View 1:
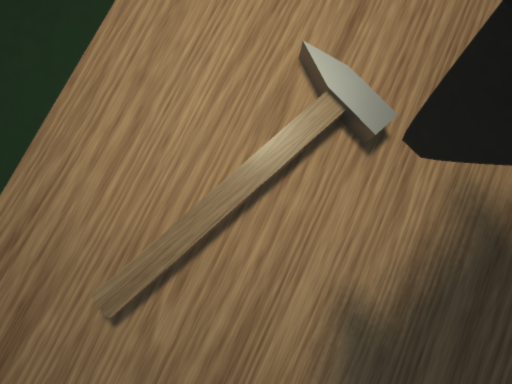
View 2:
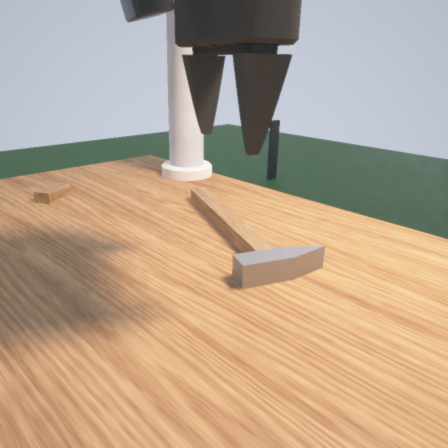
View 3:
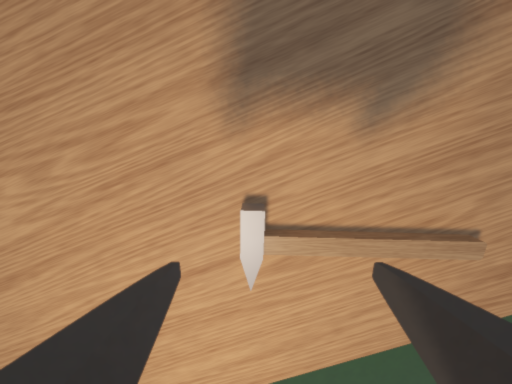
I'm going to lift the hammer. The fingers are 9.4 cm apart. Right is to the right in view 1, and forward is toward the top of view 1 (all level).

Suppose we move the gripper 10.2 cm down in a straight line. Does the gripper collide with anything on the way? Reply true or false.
false
